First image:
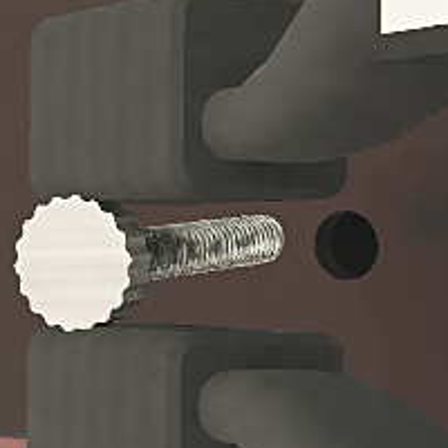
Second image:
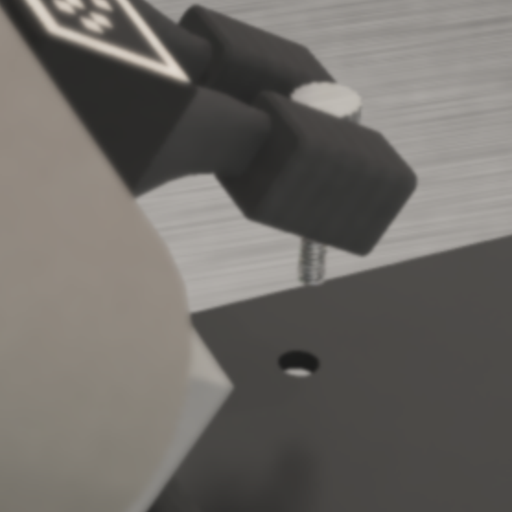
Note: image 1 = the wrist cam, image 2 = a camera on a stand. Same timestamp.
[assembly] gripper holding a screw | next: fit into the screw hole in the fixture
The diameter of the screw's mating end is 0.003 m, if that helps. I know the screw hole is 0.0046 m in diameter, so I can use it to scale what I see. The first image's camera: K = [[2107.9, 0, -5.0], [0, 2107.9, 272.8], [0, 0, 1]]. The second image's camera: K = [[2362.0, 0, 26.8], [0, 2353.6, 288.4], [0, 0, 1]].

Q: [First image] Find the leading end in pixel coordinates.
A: (263, 238)
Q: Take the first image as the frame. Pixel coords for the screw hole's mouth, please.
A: (345, 245)
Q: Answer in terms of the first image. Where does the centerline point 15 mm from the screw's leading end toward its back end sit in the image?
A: (138, 254)
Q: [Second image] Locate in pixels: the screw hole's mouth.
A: (298, 362)
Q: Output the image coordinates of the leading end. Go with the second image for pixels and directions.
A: (310, 278)
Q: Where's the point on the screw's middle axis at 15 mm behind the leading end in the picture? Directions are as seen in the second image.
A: (321, 158)
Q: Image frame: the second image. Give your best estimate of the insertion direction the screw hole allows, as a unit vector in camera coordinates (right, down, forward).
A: [0.00, 0.82, 0.57]
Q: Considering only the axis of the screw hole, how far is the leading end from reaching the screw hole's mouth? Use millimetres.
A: 12.0 mm
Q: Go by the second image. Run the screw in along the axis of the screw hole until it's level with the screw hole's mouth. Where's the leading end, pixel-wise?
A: (302, 369)
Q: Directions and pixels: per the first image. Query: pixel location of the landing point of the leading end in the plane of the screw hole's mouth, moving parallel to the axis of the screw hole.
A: (347, 227)
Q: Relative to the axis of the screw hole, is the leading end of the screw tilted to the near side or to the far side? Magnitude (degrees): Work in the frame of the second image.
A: 0°
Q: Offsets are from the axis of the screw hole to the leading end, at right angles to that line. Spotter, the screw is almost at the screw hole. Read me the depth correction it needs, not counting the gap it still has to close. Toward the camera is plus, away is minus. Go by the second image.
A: -1.1 mm
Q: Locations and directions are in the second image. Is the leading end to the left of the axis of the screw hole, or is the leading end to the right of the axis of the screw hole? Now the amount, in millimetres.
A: 0.5 mm right
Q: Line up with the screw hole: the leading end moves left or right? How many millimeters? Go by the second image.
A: 0.5 mm left
